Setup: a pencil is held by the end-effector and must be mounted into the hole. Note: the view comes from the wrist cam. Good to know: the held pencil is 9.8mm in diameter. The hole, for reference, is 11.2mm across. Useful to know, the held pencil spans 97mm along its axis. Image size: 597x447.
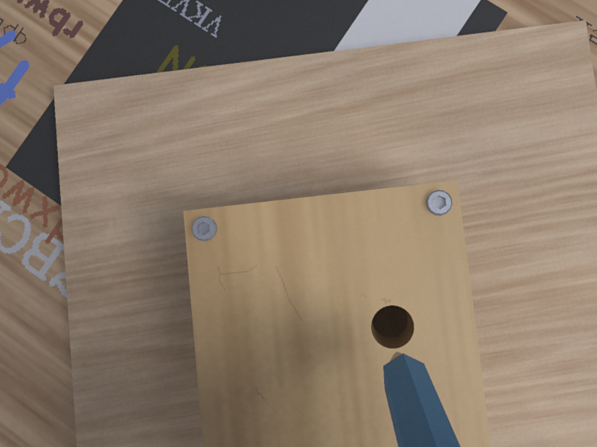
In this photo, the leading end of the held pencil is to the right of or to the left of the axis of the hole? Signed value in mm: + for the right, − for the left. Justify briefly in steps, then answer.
Leading end at (396,353), hole at (392,326)
Gap along the axis ≈ 24.0 mm
Pushed straight in, it lands at (394,345)
Its miss has a component of 1.6 px to the right
Scale that way ≈ 3.87 px/mm
Offset = 1.6 / 3.87 = 0.4 mm
Final answer: +0.4
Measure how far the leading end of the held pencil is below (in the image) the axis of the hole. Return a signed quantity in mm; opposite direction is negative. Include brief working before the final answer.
Leading end at (396,353), hole at (392,326)
Gap along the axis ≈ 24.0 mm
Pushed straight in, it lands at (394,345)
Its miss has a component of 18.5 px toward the bottom of the picture
Scale that way ≈ 3.91 px/mm
Offset = 18.5 / 3.91 = 4.7 mm
Final answer: +4.7
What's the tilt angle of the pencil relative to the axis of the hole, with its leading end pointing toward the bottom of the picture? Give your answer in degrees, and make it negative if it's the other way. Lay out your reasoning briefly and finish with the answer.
Leading end at (396,353)
50 mm back along its center line: (423,435)
If it were straight, that would be at (404,380)
The difference has a component of 55.9 px toward the bottom of the picture
At about 6.13 px/mm, that's 55.9 / 6.13 = 9.1 mm
Its tail end leans asin(9.1 / 50) = 10° that way, so its leading end points toward the top of the picture
Final answer: -10
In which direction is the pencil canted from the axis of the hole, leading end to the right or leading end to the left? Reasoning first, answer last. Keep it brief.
Leading end at (396,353)
50 mm back along its center line: (423,435)
If it were straight, that would be at (404,380)
The difference has a component of 18.9 px to the right
At about 6.03 px/mm, that's 18.9 / 6.03 = 3.1 mm
Its tail end leans asin(3.1 / 50) = 4° that way, so its leading end points to the left
Final answer: Left
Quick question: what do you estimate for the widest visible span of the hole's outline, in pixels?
44 px
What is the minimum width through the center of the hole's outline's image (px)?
43 px
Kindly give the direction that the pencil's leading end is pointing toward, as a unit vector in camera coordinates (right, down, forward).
[0.01, -0.07, 1.00]
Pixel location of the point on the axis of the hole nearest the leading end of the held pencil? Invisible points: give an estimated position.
(394,332)
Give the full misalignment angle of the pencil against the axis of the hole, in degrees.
11°
